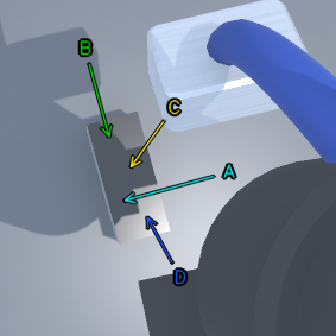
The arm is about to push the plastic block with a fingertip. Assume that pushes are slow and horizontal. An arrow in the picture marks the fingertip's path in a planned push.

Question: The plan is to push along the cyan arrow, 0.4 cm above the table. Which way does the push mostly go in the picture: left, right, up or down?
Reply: left

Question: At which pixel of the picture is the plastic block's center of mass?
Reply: (126, 178)

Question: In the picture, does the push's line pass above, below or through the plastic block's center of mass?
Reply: Below it

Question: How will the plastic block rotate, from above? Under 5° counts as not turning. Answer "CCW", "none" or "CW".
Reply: CW
